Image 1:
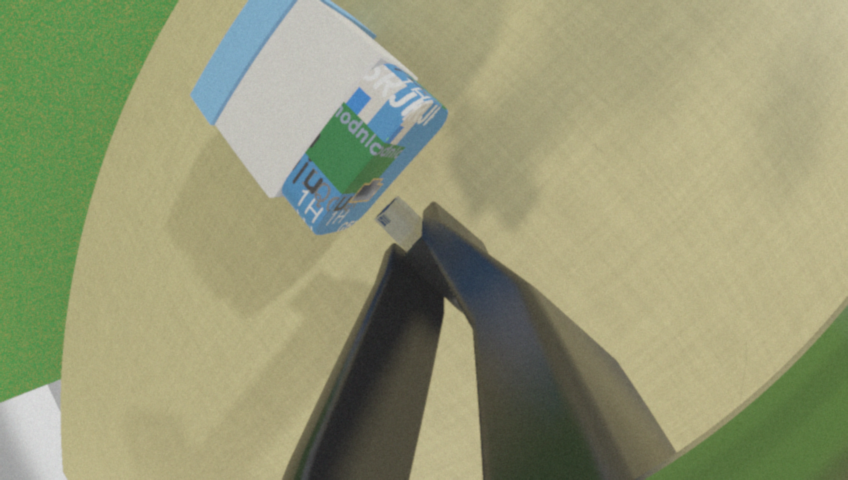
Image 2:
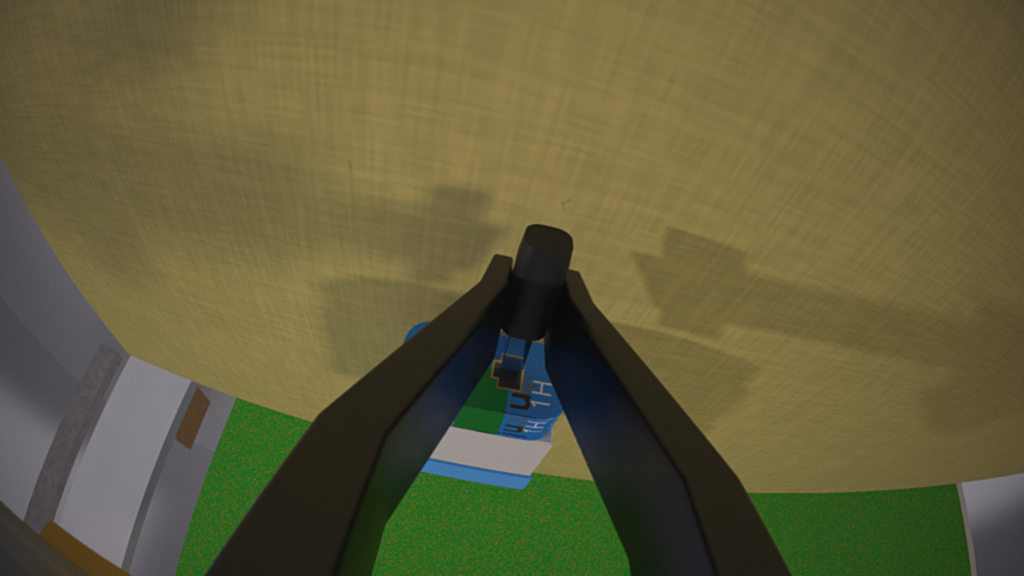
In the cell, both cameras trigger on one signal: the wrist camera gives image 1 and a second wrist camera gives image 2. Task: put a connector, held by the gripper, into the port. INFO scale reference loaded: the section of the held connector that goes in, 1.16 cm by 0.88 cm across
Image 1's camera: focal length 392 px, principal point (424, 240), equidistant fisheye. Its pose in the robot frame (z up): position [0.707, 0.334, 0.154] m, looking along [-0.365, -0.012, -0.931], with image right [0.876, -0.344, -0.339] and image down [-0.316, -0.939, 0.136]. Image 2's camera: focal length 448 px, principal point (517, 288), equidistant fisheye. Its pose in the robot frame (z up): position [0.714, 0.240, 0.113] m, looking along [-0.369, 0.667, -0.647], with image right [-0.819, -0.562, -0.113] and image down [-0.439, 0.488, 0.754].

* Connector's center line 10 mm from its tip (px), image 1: (407, 229)
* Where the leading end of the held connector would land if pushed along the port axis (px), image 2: (508, 369)
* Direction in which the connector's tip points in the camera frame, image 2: [-0.21, 0.76, 0.62]
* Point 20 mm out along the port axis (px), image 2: (522, 340)

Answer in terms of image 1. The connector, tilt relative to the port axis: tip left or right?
Left

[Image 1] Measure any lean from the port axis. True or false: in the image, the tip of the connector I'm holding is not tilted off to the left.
False
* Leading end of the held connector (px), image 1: (385, 208)

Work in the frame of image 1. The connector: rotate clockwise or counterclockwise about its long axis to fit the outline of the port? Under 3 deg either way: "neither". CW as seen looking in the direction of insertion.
neither
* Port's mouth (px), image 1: (366, 192)
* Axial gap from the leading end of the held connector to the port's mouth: 8.4 mm
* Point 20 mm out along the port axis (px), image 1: (406, 236)
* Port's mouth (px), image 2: (511, 372)
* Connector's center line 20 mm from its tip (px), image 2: (527, 312)
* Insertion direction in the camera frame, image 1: [-0.67, -0.73, 0.14]
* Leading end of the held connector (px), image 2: (513, 356)

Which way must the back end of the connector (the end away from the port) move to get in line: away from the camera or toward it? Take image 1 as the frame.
Toward it
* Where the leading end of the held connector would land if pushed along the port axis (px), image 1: (369, 190)
